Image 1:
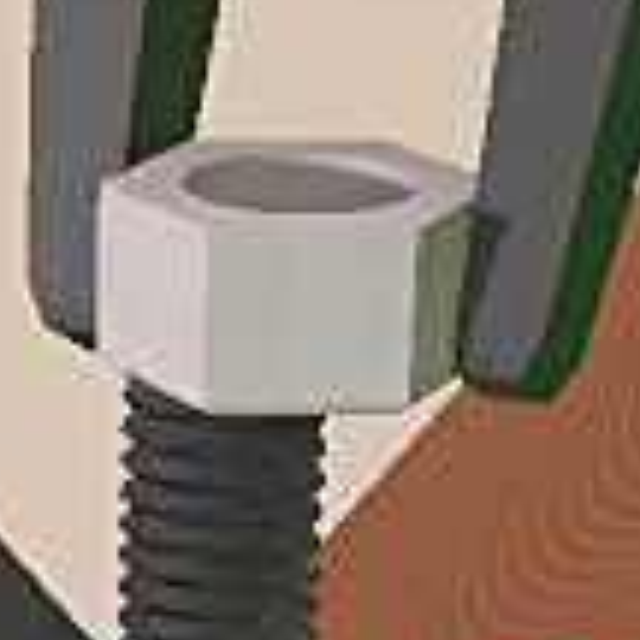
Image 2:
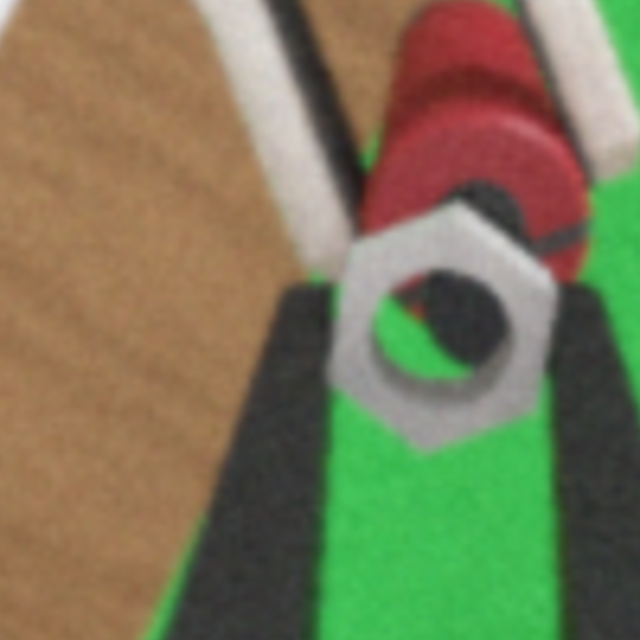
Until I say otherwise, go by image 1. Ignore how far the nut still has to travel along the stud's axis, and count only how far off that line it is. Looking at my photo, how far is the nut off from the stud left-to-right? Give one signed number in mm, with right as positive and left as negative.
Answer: +1.9 mm
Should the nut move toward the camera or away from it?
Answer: away
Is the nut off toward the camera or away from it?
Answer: toward
